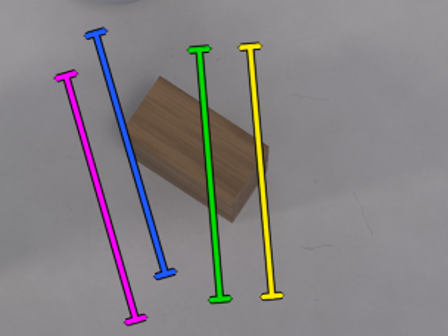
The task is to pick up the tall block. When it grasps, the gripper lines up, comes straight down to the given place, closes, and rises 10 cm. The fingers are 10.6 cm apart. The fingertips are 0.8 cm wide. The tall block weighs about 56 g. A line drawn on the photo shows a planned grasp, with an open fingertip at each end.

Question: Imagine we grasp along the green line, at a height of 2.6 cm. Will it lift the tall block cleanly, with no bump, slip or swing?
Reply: Yes
